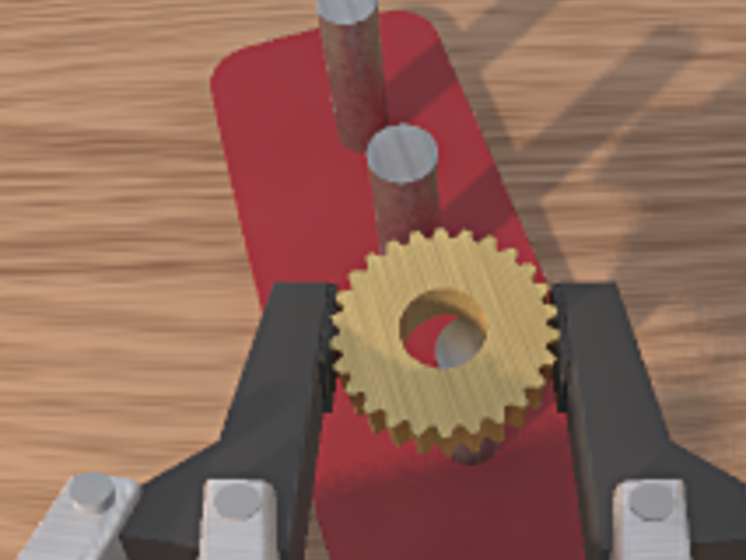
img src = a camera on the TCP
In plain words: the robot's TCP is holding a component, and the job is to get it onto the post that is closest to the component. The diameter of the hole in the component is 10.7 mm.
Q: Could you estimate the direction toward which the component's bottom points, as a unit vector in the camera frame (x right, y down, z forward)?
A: [0.04, 0.59, 0.80]
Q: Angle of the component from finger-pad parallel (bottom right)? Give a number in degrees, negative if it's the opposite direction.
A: +2.6
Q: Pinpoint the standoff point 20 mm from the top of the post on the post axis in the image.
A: (479, 281)
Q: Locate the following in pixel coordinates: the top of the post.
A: (475, 350)
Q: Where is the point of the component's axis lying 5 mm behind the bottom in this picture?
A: (444, 337)
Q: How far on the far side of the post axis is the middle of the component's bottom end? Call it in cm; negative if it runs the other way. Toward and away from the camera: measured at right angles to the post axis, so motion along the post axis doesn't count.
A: -0.1
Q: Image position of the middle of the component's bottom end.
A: (446, 352)
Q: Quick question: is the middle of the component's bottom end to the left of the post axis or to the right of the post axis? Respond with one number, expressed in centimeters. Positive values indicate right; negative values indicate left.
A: -0.4
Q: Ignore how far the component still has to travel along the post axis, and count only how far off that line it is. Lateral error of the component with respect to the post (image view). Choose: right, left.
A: Left
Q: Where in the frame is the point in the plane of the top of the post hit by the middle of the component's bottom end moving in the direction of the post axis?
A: (446, 354)
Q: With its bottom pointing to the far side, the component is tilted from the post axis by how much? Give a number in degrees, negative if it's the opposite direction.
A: -0.1
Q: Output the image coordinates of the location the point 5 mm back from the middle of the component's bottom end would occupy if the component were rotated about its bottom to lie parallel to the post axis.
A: (445, 337)
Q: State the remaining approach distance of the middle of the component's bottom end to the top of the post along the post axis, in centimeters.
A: 0.1 cm
